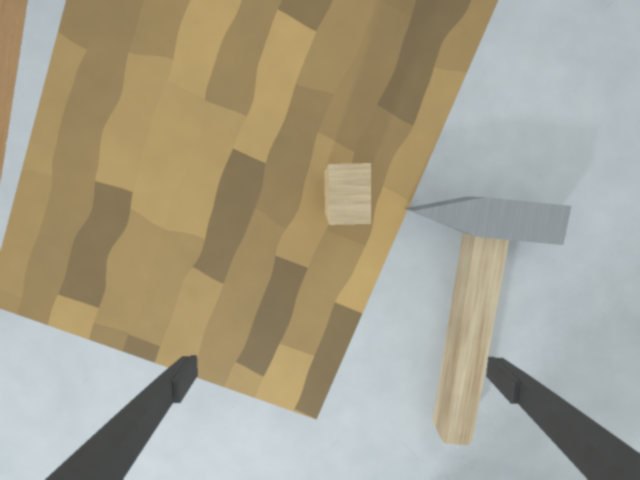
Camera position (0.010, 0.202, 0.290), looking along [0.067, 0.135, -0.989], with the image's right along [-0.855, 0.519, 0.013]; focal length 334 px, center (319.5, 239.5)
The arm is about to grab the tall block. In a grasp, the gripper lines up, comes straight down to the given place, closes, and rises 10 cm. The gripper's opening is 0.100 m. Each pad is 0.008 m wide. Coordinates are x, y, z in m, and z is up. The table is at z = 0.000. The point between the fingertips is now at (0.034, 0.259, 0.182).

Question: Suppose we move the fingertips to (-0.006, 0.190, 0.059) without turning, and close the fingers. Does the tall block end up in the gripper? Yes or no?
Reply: No

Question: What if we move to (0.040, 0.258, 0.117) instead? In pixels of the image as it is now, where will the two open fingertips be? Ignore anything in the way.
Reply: (230, 306) and (415, 307)

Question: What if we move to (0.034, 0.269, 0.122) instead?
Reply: (249, 321) and (438, 322)

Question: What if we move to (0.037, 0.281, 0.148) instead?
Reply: (244, 367) and (462, 368)

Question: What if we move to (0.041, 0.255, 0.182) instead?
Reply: (174, 365) and (463, 366)
